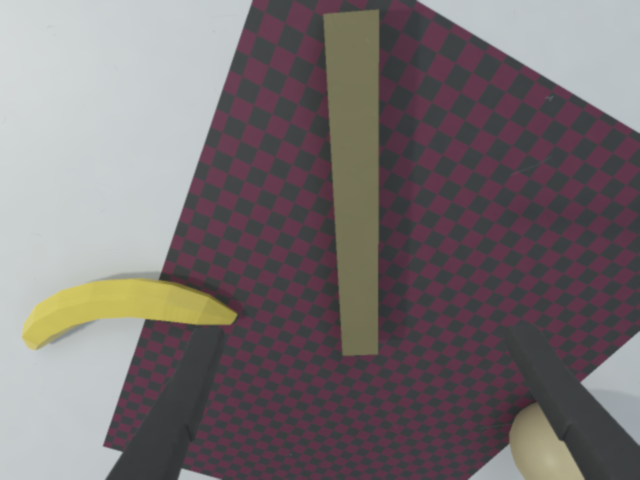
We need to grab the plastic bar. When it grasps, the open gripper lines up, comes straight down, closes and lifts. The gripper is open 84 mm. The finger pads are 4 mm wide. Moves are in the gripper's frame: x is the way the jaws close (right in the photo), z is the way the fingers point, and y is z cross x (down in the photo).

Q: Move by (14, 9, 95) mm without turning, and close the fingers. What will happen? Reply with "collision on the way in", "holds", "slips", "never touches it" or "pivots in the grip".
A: never touches it
